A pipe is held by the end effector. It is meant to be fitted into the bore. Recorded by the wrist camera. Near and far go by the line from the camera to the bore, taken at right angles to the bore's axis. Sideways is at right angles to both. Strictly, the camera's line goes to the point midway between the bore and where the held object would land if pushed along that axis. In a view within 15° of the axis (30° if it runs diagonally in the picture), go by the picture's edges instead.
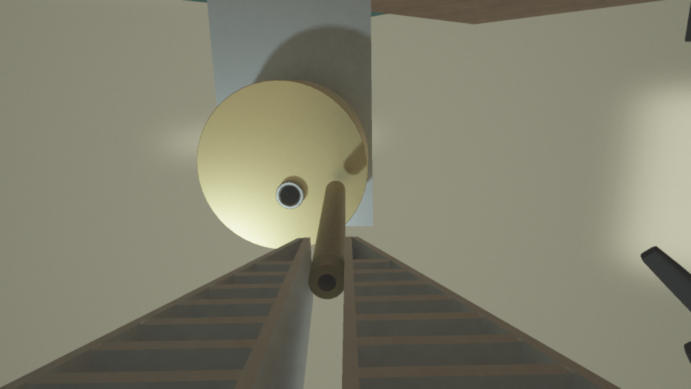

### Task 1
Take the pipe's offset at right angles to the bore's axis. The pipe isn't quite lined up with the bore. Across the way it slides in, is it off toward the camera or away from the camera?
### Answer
toward
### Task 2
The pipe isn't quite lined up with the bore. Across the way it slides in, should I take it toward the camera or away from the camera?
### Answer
away
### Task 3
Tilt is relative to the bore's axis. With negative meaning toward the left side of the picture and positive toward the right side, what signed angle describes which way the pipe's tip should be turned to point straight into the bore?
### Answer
+3°
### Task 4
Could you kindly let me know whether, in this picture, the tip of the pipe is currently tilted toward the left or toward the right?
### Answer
The tip is tilted toward the left.
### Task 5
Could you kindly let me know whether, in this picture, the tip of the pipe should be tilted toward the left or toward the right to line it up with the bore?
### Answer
The tip should be tilted toward the right.
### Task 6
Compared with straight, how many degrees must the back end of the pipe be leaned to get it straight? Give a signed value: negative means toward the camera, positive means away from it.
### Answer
+2°
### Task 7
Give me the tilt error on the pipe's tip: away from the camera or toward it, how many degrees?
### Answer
Away from the camera, 2°
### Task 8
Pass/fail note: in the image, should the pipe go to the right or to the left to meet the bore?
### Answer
To the left
